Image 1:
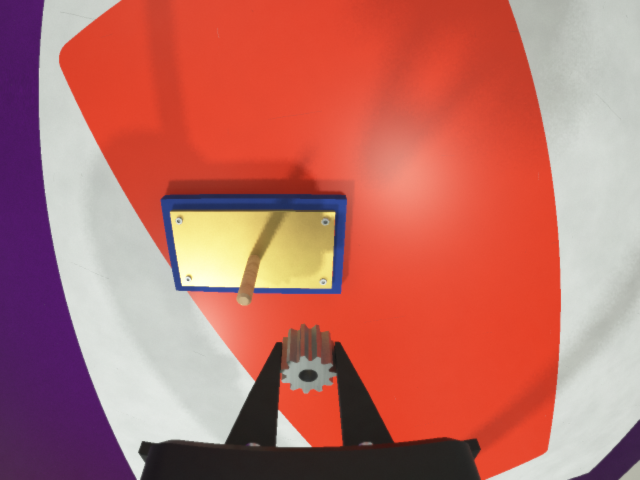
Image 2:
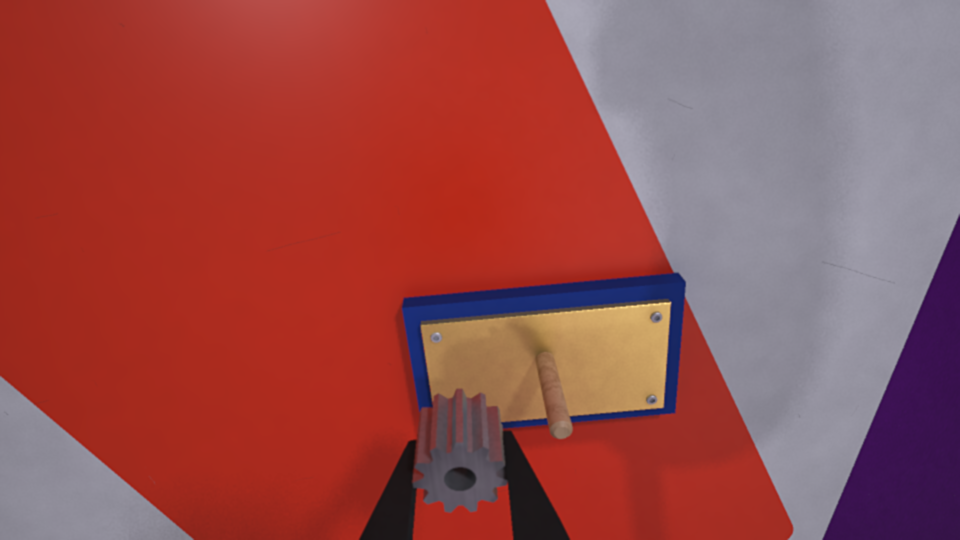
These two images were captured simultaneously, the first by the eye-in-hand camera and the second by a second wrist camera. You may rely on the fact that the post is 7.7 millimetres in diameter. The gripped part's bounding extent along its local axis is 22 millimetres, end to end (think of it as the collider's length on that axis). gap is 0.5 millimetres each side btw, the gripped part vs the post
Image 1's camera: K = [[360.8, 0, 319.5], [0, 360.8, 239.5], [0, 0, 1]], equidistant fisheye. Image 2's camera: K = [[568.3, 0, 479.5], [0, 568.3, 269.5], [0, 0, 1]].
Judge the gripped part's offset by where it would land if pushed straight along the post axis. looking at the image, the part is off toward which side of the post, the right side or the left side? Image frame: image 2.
the left side

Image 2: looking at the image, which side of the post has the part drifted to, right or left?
left

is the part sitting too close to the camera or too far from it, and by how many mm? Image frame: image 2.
too close to the camera, 18.7 mm

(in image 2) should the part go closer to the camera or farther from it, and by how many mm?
farther from the camera, 18.7 mm
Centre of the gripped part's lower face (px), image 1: (307, 343)
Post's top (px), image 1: (243, 300)
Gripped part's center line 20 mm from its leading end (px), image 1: (308, 372)
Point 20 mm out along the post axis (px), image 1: (237, 326)
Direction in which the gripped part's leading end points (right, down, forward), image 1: [-0.03, -0.44, 0.90]
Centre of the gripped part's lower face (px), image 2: (460, 422)
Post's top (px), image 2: (561, 432)
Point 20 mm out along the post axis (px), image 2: (572, 478)
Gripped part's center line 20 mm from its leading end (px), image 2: (460, 472)
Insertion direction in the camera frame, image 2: [-0.03, -0.44, 0.90]
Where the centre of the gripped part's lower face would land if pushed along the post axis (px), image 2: (460, 399)
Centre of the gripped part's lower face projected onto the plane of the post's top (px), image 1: (307, 329)
